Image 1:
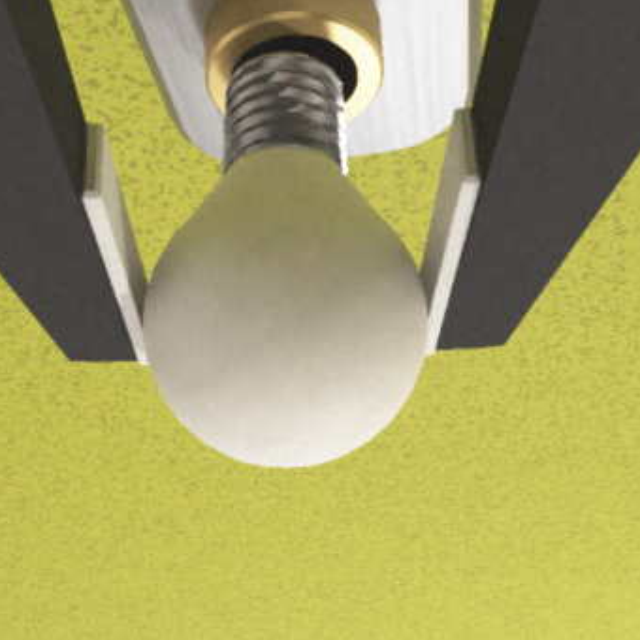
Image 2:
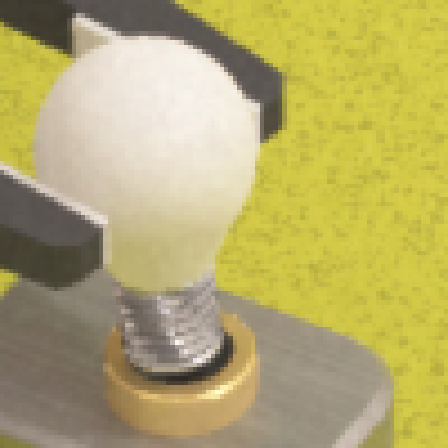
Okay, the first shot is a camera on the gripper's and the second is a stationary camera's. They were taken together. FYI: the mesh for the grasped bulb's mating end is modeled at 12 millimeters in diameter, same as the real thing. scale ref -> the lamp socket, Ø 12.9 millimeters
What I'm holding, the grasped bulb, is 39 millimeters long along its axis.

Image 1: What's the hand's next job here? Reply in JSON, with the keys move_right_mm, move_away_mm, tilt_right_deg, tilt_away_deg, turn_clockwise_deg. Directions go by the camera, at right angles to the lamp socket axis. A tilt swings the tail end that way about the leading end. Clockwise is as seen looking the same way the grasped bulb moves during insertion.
{"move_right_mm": 1.1, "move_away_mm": 0.0, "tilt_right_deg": 1, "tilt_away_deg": 5, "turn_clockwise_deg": 0}
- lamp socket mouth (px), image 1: [294, 81]
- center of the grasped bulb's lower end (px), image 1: [284, 94]
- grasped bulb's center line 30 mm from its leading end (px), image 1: [285, 357]
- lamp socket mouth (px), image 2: [179, 349]
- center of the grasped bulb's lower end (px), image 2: [172, 343]
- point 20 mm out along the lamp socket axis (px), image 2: [174, 211]
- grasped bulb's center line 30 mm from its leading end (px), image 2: [142, 127]
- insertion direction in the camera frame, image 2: [0.02, 0.65, 0.76]
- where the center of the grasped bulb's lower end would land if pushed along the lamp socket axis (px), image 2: [173, 353]
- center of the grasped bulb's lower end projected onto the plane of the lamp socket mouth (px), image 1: [283, 81]
